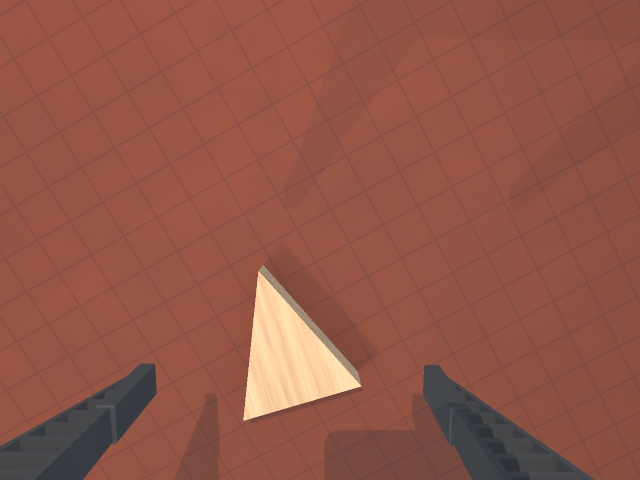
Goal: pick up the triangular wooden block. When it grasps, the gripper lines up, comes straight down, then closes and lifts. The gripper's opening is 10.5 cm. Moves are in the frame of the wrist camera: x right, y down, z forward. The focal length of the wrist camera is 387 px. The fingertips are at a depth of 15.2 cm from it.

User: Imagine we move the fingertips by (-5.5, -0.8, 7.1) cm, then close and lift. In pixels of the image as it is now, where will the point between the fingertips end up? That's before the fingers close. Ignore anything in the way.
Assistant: (204, 321)

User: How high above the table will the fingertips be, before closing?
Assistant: 0.9 cm

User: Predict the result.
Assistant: A finger hits the triangular wooden block on the way in.

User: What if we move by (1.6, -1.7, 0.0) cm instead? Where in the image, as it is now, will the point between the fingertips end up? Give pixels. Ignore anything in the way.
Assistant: (330, 337)

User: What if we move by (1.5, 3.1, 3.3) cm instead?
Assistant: (326, 420)

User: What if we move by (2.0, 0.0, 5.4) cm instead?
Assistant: (334, 343)

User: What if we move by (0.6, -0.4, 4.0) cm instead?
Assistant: (309, 342)
